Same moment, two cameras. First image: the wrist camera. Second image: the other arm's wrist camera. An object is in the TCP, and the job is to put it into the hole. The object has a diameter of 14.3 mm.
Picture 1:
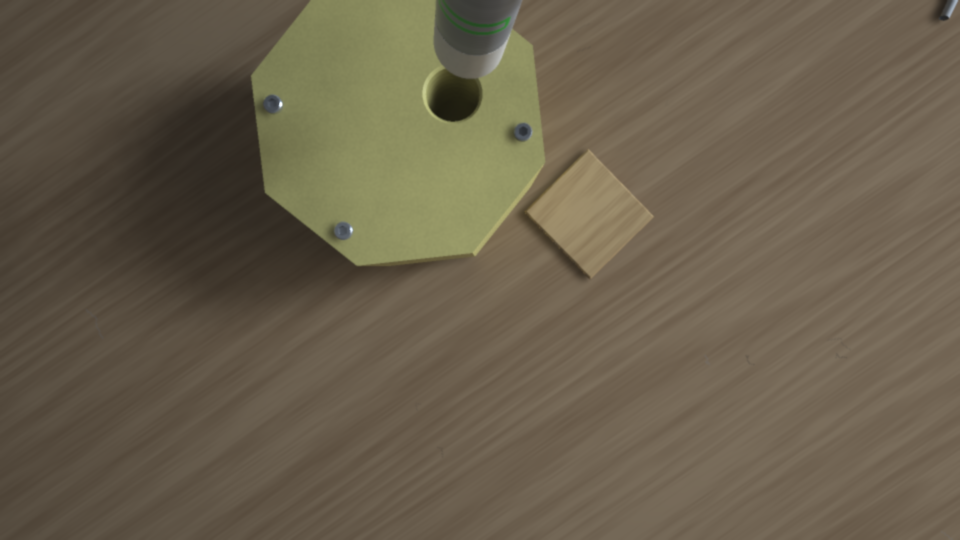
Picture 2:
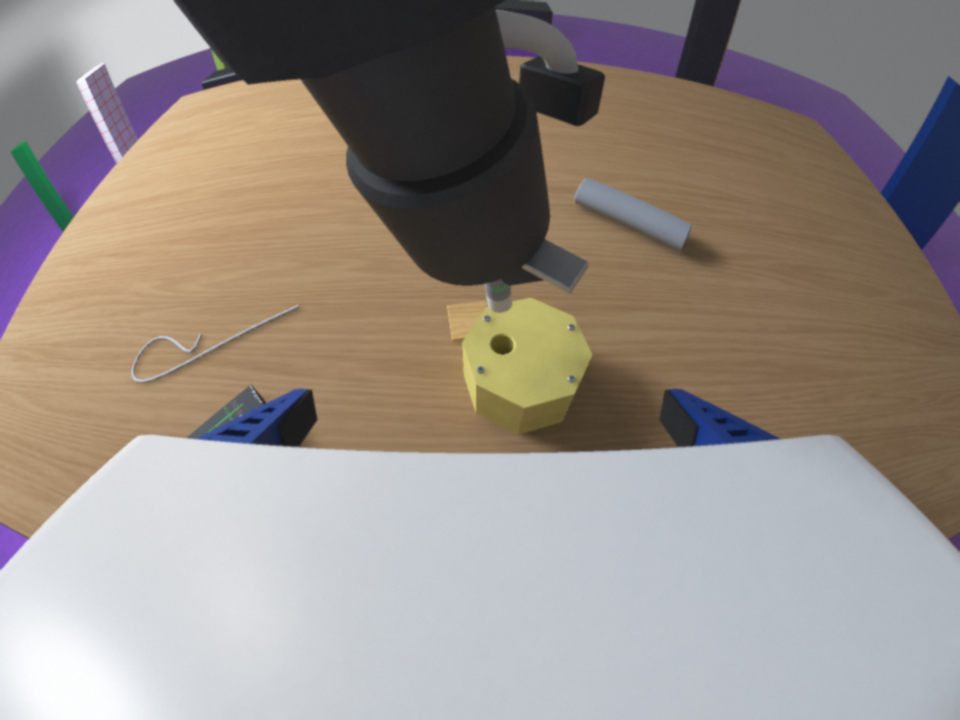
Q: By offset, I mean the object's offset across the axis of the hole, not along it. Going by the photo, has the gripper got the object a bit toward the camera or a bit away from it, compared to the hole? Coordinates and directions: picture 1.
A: A bit toward the camera, 2.9 mm.
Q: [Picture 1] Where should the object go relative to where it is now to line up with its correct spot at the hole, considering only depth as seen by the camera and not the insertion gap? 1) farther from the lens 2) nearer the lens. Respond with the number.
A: 1
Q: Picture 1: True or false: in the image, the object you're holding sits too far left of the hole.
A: False
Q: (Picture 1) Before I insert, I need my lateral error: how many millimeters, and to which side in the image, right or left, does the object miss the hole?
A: 5.1 mm, right
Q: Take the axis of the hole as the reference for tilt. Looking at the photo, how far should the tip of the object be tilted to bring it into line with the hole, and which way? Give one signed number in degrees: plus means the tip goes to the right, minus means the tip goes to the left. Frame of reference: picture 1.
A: 8°
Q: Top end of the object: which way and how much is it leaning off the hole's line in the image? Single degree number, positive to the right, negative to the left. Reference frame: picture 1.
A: 8°
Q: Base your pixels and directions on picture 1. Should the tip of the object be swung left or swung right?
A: It should be swung right.
